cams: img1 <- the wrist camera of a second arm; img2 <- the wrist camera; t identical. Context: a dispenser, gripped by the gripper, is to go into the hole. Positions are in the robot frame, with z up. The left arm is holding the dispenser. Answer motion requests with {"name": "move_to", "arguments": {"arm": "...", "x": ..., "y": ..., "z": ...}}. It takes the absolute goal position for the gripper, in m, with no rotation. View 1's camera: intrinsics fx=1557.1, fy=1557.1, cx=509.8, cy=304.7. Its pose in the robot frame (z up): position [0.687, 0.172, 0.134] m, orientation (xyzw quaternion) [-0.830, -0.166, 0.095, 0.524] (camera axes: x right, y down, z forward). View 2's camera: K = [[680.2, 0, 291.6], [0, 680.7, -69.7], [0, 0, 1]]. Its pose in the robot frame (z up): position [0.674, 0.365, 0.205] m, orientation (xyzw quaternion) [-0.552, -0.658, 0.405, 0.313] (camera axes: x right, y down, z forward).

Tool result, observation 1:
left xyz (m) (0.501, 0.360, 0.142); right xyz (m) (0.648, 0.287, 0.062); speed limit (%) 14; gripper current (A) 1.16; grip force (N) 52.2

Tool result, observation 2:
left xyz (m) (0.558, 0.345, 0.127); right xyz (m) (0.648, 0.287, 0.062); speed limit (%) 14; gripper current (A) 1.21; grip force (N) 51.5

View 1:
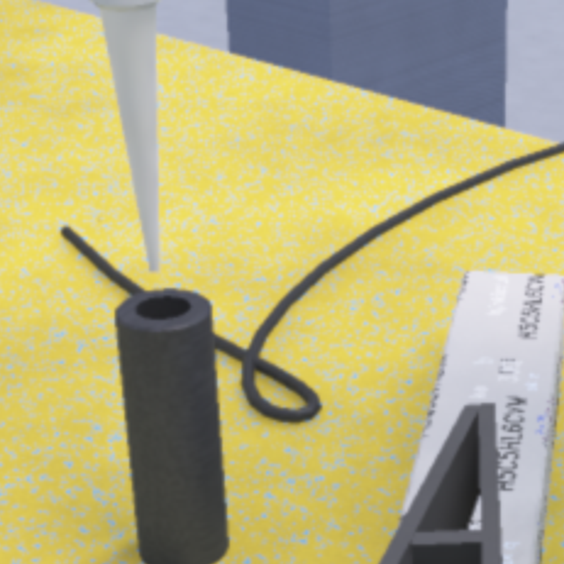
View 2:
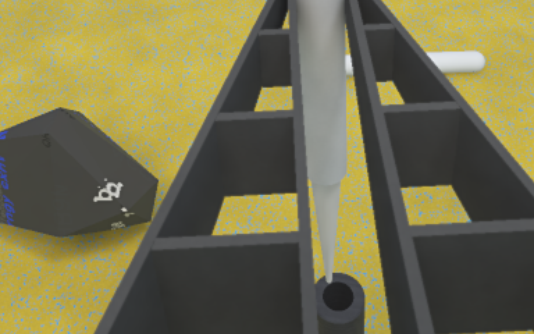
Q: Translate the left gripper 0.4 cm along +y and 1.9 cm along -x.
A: {"name": "move_to", "arguments": {"arm": "left", "x": 0.539, "y": 0.349, "z": 0.127}}
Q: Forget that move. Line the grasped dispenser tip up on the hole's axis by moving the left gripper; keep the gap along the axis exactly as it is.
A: {"name": "move_to", "arguments": {"arm": "left", "x": 0.557, "y": 0.347, "z": 0.127}}
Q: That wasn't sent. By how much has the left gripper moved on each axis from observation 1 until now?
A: (0.057, -0.015, -0.015)
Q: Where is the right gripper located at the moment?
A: (0.648, 0.287, 0.062)
